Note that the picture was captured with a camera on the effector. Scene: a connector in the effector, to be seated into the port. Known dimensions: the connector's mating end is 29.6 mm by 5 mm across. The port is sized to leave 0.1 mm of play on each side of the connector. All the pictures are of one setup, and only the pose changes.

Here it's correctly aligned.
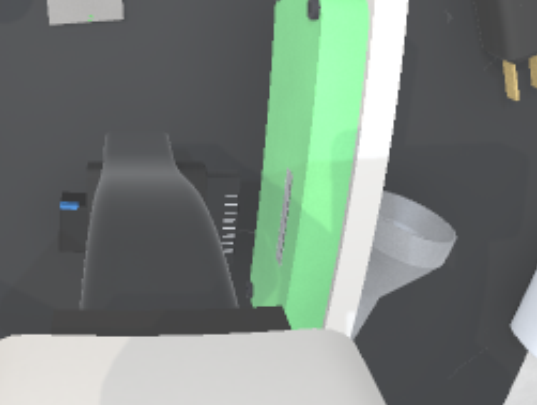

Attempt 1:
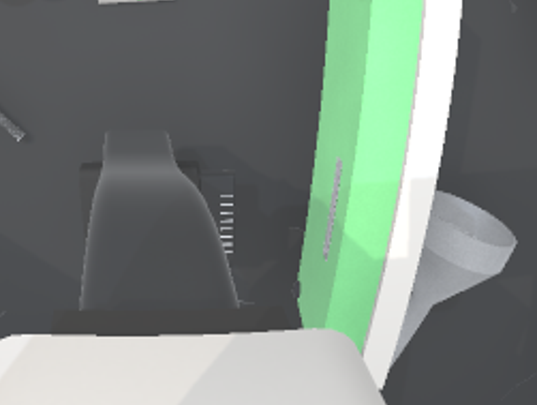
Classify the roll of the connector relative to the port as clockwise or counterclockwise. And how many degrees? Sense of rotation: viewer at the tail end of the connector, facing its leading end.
clockwise, 1°

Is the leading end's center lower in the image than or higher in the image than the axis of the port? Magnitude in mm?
lower, 3 mm

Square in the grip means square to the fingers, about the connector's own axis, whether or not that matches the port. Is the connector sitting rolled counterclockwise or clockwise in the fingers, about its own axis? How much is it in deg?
0°

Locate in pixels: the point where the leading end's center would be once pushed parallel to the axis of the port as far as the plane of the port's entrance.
[326, 222]

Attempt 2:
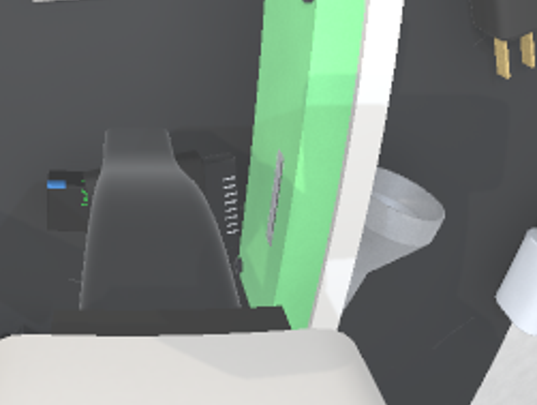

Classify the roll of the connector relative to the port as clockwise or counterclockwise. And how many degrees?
counterclockwise, 4°

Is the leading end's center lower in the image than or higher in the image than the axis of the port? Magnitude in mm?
0 mm

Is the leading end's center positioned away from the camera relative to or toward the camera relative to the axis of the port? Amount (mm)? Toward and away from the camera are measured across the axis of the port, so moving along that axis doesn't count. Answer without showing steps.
away, 3 mm

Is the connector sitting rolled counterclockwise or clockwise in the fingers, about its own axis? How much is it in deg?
0°

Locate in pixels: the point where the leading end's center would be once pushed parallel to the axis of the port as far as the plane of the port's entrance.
[271, 198]

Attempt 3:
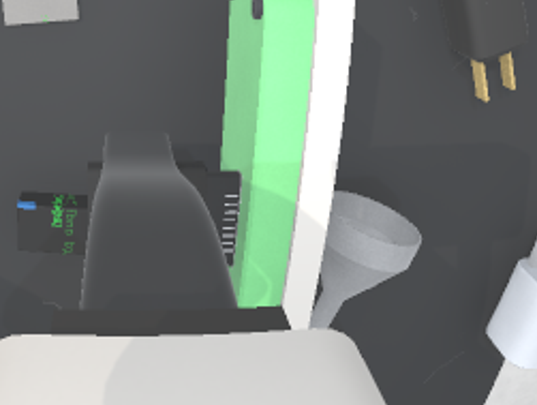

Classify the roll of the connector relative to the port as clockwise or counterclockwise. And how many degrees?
counterclockwise, 1°

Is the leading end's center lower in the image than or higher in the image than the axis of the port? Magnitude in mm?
0 mm

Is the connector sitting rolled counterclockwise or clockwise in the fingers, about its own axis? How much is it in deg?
counterclockwise, 1°

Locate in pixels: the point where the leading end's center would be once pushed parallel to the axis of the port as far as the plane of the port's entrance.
[236, 219]

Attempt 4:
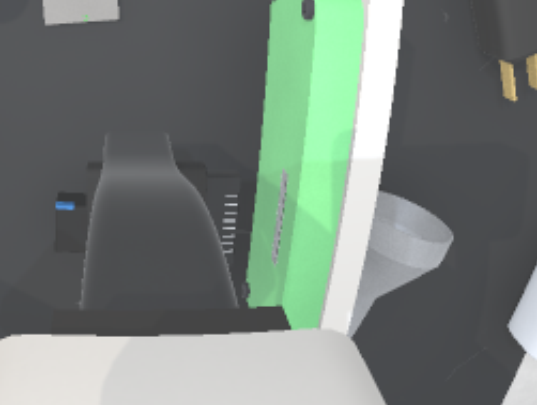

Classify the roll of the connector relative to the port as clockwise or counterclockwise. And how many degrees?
0°

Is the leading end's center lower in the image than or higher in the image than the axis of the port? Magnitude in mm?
0 mm

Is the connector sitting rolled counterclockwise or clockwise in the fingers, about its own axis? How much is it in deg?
0°

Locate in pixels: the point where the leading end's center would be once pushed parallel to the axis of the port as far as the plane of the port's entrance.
[279, 218]
